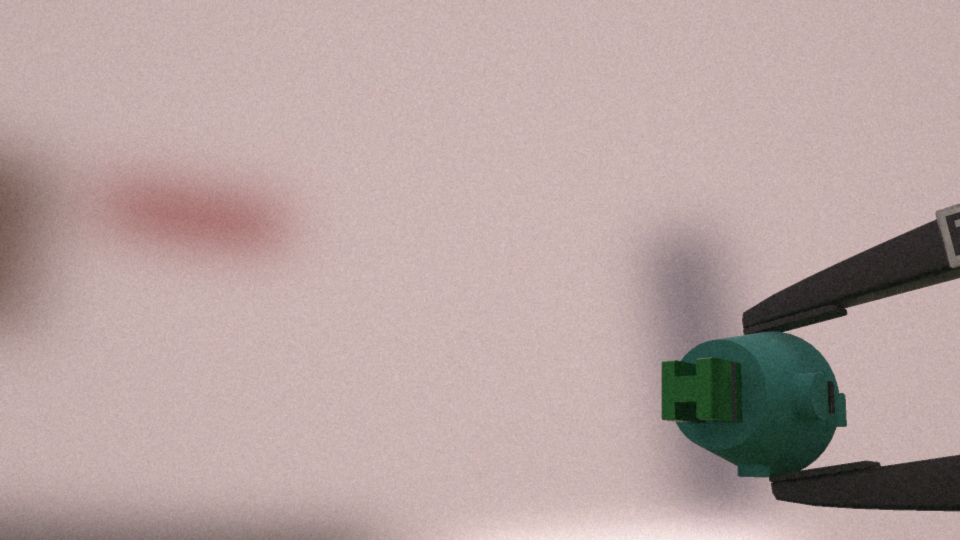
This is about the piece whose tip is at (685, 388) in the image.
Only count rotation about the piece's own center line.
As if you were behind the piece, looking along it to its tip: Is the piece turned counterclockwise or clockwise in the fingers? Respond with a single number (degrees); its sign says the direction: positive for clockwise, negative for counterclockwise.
-9

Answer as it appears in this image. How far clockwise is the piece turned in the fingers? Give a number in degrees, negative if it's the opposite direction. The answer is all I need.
+9

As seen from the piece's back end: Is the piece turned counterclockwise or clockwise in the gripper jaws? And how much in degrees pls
Counterclockwise, 9°
